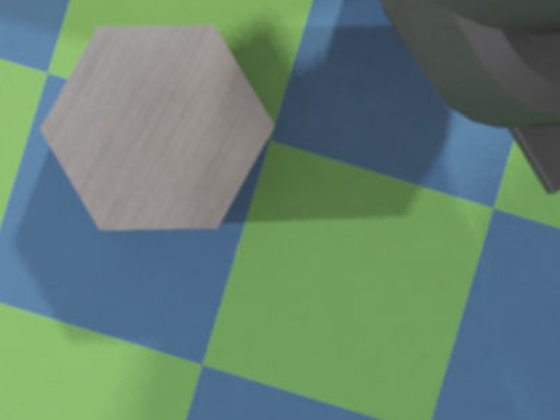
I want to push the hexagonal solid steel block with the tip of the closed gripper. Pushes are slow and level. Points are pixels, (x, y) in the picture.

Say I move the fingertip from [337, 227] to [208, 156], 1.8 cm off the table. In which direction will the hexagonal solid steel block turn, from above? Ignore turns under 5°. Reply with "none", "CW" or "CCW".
none
